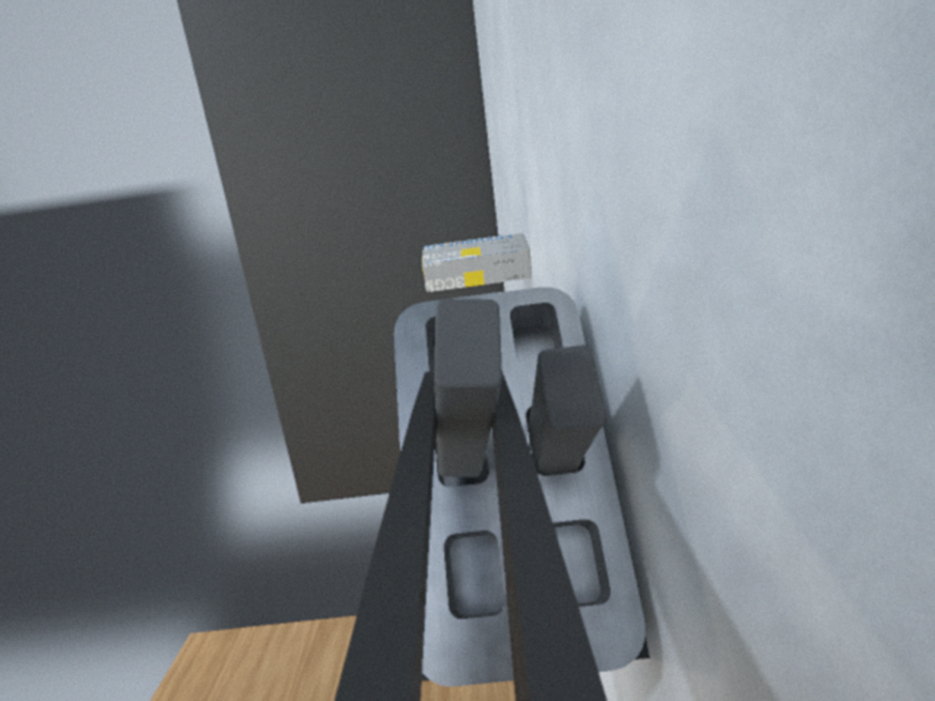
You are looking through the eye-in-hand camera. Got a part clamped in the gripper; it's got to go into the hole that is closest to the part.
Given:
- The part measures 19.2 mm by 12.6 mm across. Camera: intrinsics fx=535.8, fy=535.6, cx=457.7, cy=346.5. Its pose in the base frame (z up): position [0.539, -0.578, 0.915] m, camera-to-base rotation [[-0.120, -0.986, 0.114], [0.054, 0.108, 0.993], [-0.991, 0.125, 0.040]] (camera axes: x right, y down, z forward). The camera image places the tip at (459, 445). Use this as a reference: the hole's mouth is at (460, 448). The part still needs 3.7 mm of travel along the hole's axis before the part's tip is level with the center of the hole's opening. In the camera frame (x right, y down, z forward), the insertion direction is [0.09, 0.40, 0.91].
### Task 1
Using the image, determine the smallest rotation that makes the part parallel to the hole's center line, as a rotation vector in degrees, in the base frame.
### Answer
[-6, -2, -4]
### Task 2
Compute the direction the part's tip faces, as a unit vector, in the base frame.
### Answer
[-0.36, 0.93, 0.11]
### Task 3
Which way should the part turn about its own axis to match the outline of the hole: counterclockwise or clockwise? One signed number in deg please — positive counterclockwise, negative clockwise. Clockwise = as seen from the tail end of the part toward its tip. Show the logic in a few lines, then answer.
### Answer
Across its tip, its midline runs from (440, 445) to (479, 445)
Matched to the hole, that would run from (440, 447) to (479, 443)
So it's rolled about 6° clockwise
Answer: +6
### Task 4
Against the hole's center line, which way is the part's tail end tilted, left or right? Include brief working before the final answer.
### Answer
Tip at (459, 445)
50 mm back along its center line: (465, 375)
If it were straight, that would be at (440, 391)
The difference has a component of 24.8 px right
At about 4.6 px/mm, that's 24.8 / 4.6 = 5.4 mm
Its tail end leans asin(5.4 / 50) = 6° that way, so its tip points left
Answer: right
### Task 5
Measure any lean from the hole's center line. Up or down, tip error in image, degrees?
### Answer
Down 4°
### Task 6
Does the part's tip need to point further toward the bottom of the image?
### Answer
No
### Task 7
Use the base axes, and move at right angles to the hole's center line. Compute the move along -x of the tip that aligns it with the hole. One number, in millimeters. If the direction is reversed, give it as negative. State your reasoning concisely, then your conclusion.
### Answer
Move right ≈ 0.0 mm, along [-0.09, -0.03, -1.00]
Move down in the image ≈ 0.2 mm, along [-0.95, -0.30, 0.10]
x: 0.0 × -0.09 + 0.2 × -0.95 = -0.2 mm
Answer: +0.2
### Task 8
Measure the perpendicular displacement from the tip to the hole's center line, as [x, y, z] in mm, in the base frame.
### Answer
[-0.2, 0.0, 0.0]
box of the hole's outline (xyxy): [432, 411, 490, 488]
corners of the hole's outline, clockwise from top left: (432, 417), (482, 411), (490, 482), (438, 488)
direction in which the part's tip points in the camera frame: [-0.02, 0.47, 0.88]
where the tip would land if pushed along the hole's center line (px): (460, 448)
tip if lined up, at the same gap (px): (459, 446)
